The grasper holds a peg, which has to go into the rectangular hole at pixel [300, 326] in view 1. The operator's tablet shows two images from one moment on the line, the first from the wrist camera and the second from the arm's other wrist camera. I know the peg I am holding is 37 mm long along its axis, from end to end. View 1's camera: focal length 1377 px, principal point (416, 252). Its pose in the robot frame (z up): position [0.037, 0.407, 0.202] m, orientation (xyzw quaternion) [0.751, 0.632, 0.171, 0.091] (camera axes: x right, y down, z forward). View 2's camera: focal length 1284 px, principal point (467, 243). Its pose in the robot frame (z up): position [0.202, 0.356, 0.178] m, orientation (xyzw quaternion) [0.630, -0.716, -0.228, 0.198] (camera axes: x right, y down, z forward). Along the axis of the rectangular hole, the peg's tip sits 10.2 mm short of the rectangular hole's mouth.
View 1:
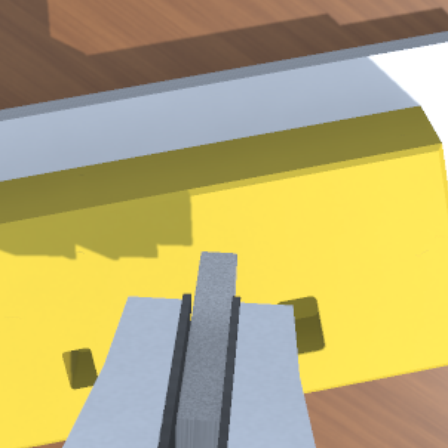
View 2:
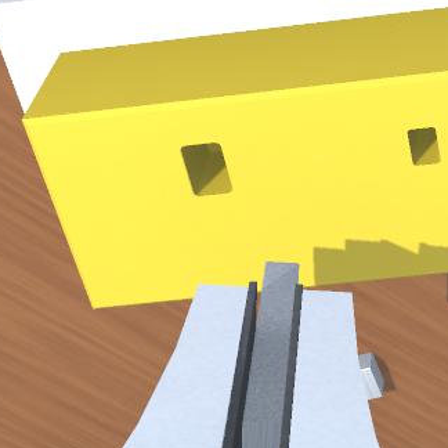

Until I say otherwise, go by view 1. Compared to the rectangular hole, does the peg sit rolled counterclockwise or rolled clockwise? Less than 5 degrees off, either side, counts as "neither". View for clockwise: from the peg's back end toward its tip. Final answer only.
Clockwise
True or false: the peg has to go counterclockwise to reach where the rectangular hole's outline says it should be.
True.
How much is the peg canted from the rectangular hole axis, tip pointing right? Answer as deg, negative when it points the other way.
+4
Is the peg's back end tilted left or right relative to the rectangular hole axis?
Left
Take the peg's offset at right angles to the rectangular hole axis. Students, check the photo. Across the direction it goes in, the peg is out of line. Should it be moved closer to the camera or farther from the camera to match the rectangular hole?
Farther
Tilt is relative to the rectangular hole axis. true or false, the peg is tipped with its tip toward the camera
true
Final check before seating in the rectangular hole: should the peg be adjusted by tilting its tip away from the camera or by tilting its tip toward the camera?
It should be adjusted by tilting its tip 7° away from the camera.
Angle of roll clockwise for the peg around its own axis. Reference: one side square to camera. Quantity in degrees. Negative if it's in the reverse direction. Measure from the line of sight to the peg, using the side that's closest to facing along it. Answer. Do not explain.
-4
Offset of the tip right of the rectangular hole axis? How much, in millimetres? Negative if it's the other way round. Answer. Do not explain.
-10.1
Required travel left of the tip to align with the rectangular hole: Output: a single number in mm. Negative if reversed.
-10.1
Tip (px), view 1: (218, 277)
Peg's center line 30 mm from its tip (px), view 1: (202, 412)
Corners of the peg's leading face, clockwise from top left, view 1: (201, 251), (237, 253), (235, 303), (199, 301)
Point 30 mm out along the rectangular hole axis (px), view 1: (317, 428)
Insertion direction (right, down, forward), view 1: [-0.14, -0.35, 0.93]
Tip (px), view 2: (281, 285)
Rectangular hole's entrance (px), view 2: (206, 170)
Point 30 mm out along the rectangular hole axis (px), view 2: (163, 303)
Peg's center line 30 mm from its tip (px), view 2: (266, 413)
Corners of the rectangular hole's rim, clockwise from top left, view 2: (179, 147), (219, 142), (233, 193), (194, 197)
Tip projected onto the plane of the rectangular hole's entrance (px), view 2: (290, 242)
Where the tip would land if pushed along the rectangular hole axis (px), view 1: (217, 249)
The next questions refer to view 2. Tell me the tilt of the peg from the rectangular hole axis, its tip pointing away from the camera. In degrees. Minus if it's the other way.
+8
